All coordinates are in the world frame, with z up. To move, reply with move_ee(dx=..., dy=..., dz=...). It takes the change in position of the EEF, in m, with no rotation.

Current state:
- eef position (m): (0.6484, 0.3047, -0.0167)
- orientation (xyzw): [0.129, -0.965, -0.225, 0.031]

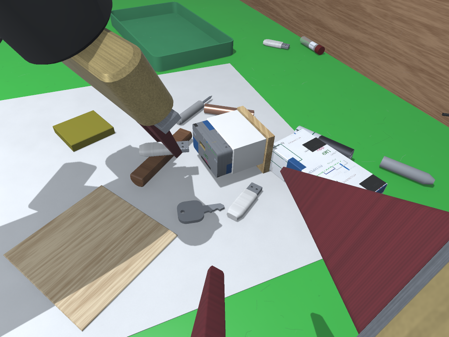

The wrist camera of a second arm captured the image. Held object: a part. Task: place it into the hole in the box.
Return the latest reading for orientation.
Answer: [0.129, -0.965, -0.225, 0.031]
